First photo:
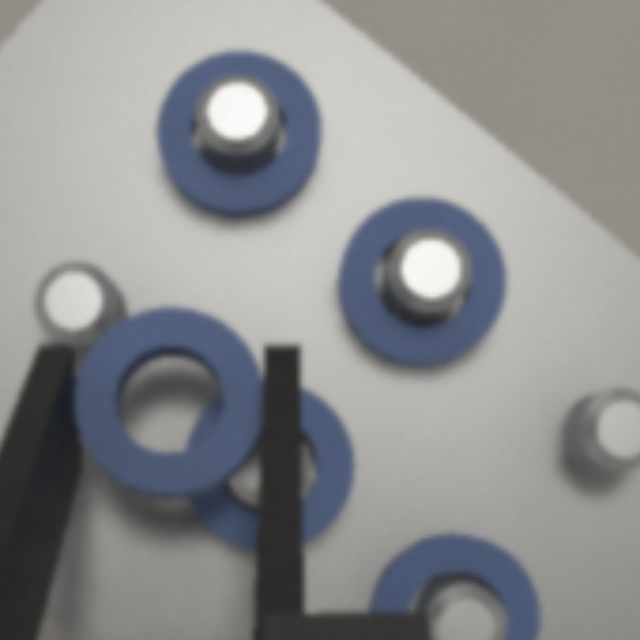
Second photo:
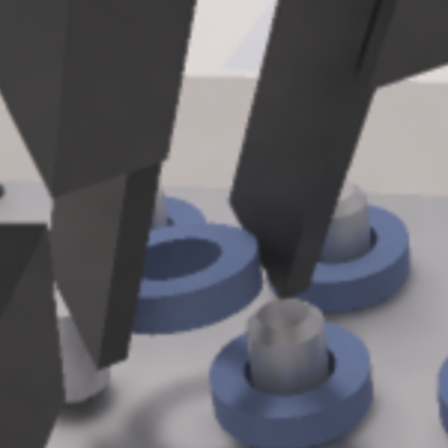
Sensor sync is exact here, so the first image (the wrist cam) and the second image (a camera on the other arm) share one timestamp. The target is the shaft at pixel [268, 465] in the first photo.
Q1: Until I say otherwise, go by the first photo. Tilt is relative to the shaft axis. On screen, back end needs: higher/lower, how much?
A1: Lower, 9°

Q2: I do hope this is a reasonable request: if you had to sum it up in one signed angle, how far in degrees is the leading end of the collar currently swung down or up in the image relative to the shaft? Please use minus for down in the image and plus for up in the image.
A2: -9°

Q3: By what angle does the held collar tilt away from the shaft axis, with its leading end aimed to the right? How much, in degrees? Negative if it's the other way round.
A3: -1

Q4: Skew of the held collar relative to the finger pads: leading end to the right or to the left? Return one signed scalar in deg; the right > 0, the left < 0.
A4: -1

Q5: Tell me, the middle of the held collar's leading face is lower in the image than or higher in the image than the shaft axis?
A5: Higher

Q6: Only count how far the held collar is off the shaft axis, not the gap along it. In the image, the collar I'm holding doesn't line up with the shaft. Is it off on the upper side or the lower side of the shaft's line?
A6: upper

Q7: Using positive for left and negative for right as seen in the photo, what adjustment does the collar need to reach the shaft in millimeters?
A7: -13.1 mm

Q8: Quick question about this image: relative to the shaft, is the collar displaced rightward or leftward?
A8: It's displaced leftward.

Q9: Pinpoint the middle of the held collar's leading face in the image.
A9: (172, 408)

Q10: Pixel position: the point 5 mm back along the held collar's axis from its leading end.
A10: (170, 401)

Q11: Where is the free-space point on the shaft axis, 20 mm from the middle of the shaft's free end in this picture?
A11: (267, 464)

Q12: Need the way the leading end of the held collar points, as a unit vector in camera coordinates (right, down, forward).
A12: [-0.02, 0.29, 0.96]

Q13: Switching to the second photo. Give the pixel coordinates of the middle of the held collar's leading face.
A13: (181, 296)

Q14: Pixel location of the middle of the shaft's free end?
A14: (283, 313)

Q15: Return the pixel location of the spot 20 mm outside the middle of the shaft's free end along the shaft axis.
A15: (270, 202)

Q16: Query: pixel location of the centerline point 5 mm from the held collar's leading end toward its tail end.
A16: (175, 267)

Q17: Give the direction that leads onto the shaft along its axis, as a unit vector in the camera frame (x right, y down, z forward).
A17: [0.04, 0.86, 0.51]

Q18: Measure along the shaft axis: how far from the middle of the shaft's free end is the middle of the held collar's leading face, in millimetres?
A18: 4.1 mm

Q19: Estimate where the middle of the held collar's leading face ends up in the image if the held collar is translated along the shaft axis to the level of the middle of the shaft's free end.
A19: (184, 318)

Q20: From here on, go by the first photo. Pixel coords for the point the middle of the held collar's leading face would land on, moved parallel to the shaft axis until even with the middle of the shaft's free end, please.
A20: (175, 410)

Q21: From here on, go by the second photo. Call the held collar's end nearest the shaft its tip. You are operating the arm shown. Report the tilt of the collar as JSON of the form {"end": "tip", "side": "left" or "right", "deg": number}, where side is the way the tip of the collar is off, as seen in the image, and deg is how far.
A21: {"end": "tip", "side": "right", "deg": 2}

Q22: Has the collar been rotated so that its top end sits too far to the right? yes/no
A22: no
